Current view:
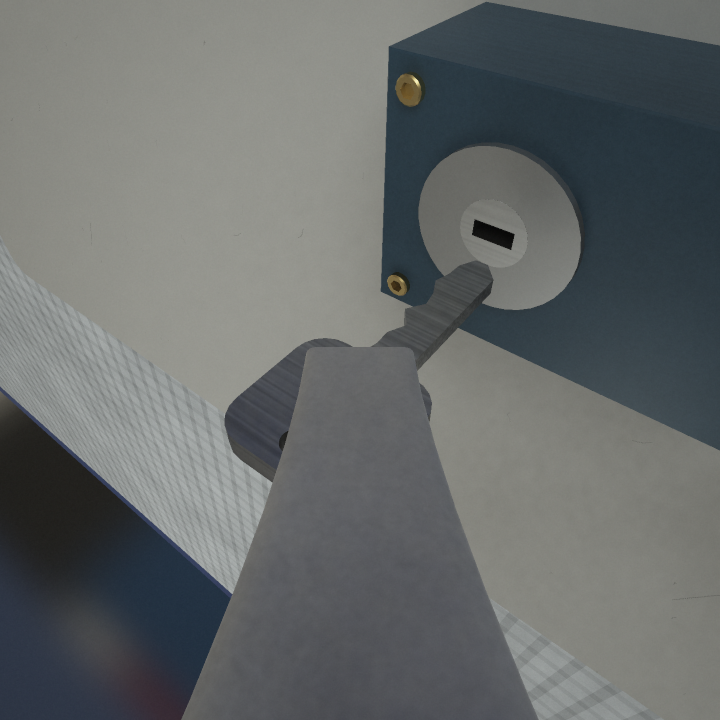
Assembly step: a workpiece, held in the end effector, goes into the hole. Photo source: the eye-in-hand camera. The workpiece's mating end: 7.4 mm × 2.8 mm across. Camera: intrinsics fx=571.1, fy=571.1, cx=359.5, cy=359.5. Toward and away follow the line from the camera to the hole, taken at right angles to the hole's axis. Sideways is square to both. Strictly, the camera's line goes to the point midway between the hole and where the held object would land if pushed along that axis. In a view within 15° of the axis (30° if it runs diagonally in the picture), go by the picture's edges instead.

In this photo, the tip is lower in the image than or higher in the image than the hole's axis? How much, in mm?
lower, 2.9 mm
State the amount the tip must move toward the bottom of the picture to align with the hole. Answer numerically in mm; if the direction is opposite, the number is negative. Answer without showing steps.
-2.9
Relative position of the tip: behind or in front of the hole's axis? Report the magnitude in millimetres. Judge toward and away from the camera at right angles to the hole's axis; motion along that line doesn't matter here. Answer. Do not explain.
in front, 1.8 mm
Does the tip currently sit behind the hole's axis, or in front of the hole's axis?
in front
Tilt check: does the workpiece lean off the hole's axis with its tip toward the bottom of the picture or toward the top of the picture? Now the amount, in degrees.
0°
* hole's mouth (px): (492, 234)
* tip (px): (480, 269)
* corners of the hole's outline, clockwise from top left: (474, 218), (514, 233), (511, 250), (472, 234)
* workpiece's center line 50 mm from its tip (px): (276, 471)
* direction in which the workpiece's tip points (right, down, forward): [0.60, -0.57, 0.56]
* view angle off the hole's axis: 38°
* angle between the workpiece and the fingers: 37°
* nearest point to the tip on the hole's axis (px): (462, 262)
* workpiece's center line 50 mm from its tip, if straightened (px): (276, 471)
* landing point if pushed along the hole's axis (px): (510, 240)
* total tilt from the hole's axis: 0°
